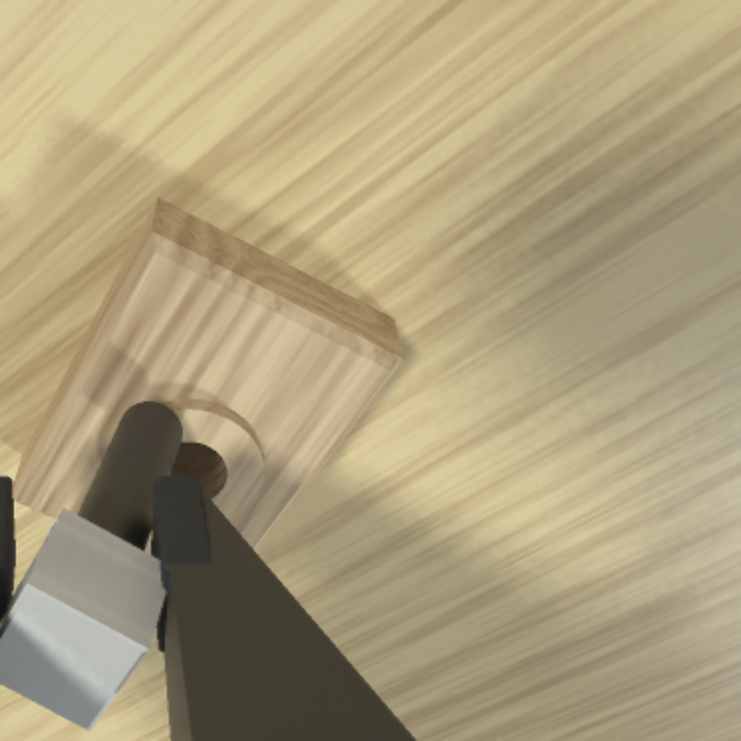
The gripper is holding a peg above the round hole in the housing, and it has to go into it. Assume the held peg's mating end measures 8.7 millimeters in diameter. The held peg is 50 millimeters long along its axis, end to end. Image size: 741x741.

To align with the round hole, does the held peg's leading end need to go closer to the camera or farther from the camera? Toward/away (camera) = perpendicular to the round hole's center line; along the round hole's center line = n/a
farther
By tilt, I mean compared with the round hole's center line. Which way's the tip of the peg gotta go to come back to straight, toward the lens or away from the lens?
Toward
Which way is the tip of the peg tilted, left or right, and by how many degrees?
Right, 7 degrees
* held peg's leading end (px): [150, 430]
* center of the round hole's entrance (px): [189, 473]
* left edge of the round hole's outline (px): [151, 470]
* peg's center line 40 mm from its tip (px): [81, 604]
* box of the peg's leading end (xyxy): [119, 401, 182, 459]
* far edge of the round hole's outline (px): [185, 504]
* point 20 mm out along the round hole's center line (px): [183, 563]
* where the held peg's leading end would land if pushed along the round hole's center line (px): [151, 423]
